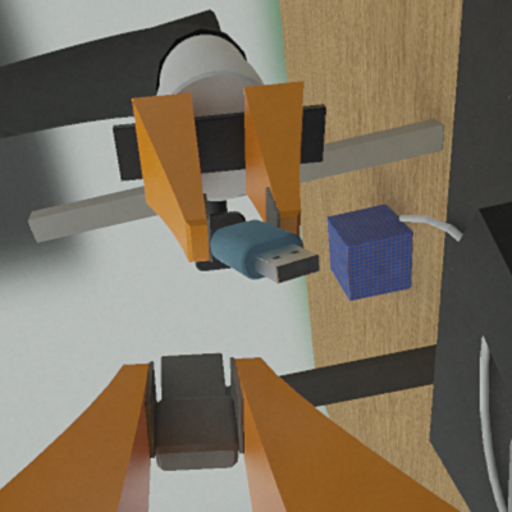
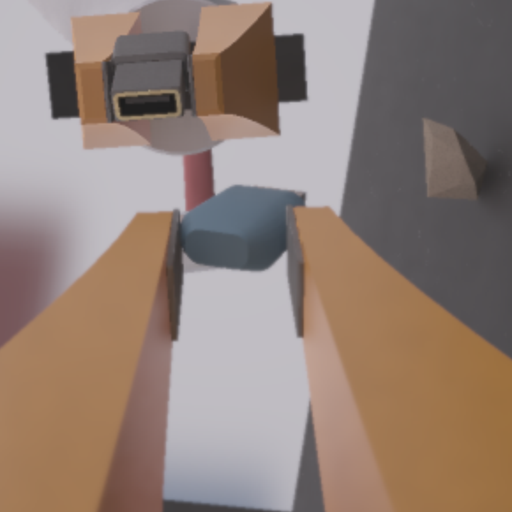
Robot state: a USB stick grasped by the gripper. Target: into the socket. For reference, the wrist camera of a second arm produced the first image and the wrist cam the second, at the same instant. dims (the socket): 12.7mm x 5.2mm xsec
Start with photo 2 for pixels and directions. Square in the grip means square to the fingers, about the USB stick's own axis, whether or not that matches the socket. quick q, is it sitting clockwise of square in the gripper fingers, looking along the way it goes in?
yes

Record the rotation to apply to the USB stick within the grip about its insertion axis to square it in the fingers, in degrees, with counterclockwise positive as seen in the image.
+4°

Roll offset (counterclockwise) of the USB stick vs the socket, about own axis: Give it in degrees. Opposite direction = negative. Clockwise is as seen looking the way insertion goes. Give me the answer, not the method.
-2

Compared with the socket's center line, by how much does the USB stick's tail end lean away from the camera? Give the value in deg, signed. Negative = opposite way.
-25

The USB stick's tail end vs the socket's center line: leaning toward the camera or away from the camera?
toward

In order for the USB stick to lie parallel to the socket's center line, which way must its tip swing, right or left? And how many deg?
left, 21 degrees

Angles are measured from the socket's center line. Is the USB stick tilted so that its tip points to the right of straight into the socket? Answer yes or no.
yes

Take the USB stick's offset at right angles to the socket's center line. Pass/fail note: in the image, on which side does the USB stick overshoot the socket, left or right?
Right

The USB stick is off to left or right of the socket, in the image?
Right

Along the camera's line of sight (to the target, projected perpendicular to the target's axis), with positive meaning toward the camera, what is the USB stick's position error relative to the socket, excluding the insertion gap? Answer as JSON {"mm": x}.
{"mm": -17}
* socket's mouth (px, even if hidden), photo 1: [191, 362]
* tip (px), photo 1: [298, 269]
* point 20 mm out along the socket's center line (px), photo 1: [188, 304]
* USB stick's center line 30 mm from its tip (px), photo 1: [244, 242]
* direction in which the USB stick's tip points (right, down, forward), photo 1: [0.33, 0.33, -0.88]
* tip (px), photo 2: [278, 198]
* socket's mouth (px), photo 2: [147, 105]
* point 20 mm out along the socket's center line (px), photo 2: [140, 156]
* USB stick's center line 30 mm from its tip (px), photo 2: [234, 234]
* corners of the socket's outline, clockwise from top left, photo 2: [116, 96], [175, 92], [177, 113], [120, 117]
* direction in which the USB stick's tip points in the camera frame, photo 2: [0.35, -0.15, 0.92]
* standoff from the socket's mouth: 13 mm
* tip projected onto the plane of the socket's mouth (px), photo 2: [274, 164]
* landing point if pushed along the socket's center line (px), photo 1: [308, 307]

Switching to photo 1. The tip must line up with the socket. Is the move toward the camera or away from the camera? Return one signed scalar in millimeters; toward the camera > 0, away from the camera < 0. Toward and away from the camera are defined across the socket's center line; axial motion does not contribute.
-15

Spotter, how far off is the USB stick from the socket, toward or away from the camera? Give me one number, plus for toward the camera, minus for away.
+15 mm
